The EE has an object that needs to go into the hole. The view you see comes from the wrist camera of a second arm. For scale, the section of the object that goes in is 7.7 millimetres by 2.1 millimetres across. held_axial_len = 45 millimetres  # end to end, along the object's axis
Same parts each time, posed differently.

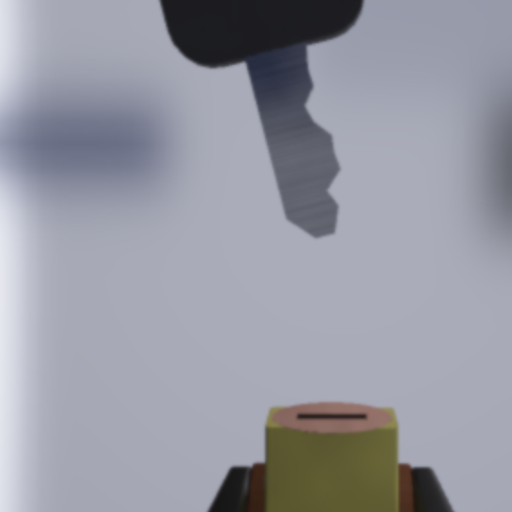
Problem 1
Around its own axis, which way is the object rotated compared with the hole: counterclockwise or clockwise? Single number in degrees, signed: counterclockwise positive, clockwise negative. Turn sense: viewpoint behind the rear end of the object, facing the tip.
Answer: -1

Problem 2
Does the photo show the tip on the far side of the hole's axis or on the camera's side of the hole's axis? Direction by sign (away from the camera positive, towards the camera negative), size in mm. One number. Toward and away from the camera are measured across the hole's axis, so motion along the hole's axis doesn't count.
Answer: +1.6

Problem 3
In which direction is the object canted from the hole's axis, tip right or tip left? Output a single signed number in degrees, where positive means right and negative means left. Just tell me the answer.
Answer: +15

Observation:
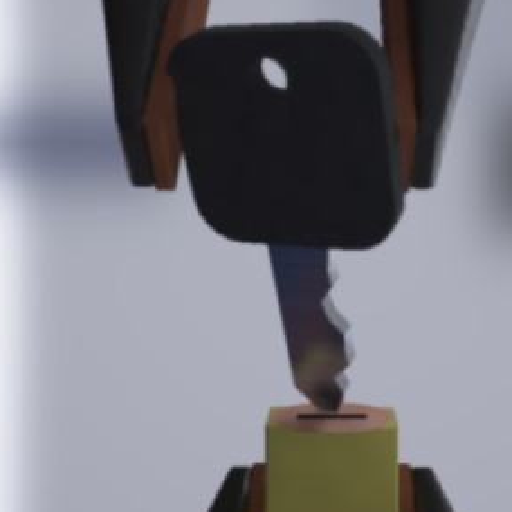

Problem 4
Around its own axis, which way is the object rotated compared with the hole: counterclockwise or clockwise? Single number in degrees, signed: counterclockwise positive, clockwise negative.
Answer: -24

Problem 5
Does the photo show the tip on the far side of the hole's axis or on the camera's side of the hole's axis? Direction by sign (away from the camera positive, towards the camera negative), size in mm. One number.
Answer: +2.5

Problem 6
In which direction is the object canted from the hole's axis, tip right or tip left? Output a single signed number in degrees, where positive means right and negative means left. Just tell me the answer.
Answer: +8

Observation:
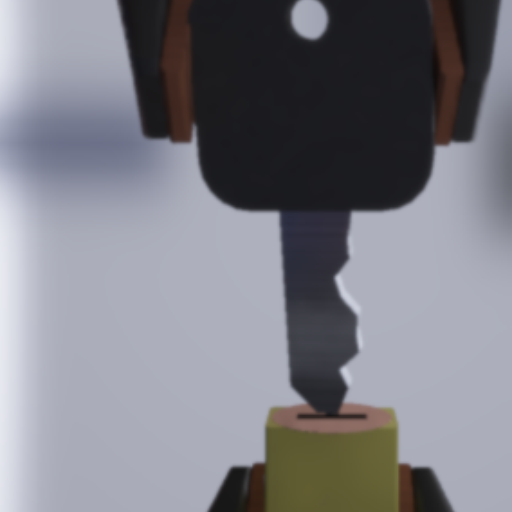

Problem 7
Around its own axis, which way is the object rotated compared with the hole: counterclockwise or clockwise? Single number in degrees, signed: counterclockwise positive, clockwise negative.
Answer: -9

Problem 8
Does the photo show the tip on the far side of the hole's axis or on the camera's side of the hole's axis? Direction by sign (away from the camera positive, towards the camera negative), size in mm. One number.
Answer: -7.3

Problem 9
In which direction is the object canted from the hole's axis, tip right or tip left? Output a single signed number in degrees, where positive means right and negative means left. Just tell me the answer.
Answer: +3

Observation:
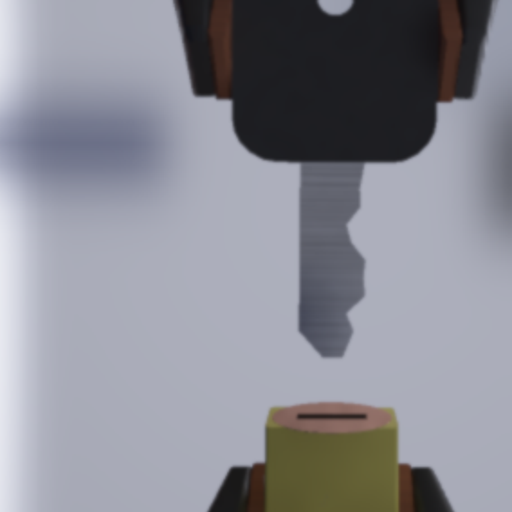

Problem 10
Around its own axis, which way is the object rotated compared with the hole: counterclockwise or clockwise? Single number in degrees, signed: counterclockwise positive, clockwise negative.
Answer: 0

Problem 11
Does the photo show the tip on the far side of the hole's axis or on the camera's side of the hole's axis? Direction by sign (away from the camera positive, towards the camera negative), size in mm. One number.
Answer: 0.0

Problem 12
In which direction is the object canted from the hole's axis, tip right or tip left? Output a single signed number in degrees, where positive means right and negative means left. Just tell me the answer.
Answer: 0
